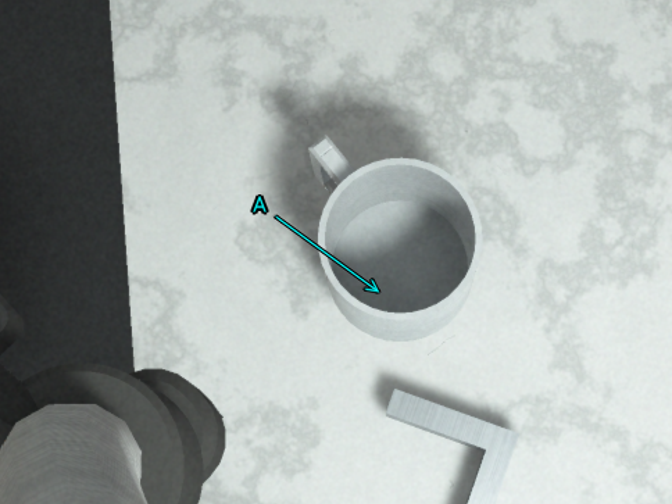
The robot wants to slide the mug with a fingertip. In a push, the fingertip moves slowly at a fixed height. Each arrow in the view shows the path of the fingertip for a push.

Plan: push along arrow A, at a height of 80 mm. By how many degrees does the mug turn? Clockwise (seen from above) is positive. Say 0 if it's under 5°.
-38
